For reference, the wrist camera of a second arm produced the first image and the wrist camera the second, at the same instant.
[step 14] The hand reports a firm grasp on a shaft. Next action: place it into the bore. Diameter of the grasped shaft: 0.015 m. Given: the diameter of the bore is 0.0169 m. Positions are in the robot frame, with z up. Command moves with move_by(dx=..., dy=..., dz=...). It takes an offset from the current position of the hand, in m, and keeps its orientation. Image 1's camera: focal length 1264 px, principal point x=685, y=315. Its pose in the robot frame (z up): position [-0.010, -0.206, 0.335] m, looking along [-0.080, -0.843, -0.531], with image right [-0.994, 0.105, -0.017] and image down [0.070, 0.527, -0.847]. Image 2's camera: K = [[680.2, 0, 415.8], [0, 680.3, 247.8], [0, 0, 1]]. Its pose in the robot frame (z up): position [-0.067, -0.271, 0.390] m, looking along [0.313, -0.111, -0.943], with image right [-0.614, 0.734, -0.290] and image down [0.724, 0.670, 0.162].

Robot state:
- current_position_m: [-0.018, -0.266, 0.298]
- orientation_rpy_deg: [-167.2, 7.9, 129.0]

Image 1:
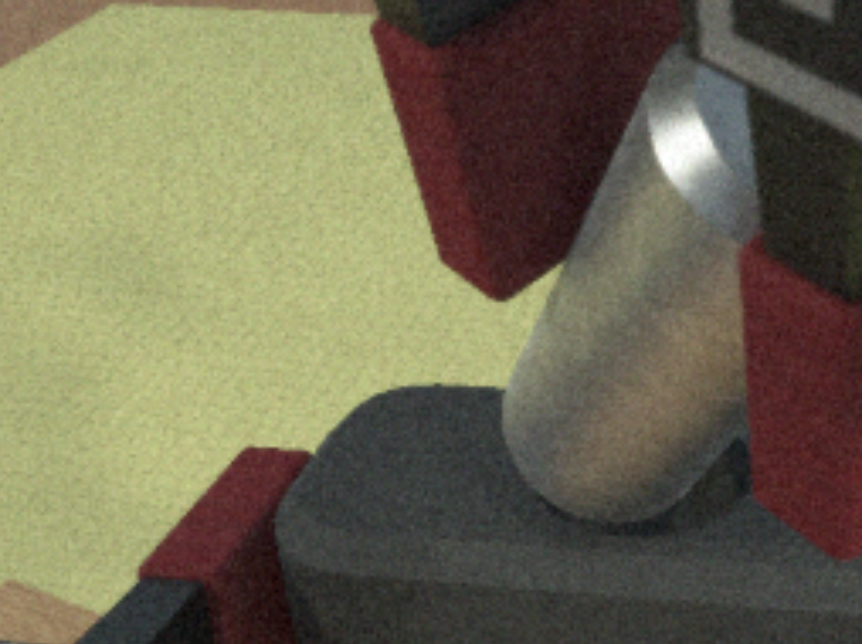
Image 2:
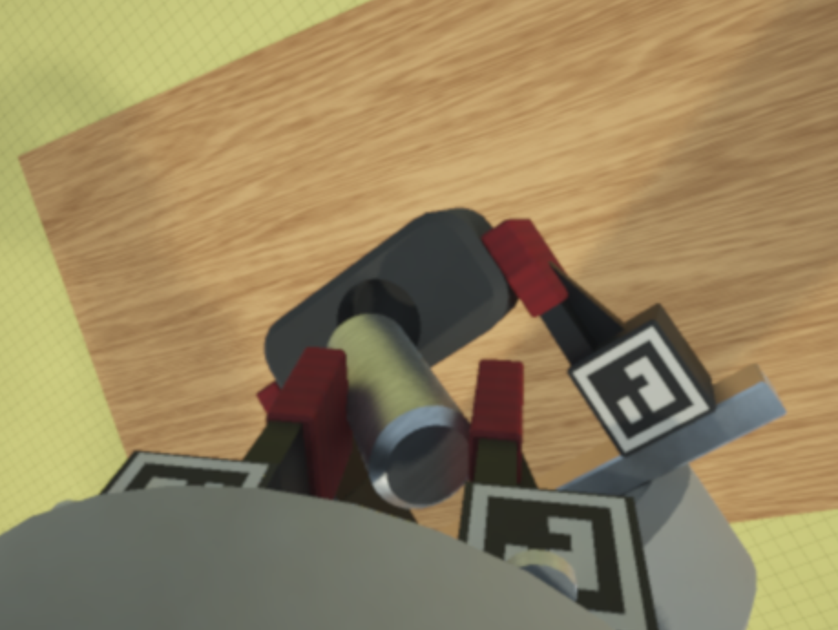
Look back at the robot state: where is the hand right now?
[-0.018, -0.266, 0.298]
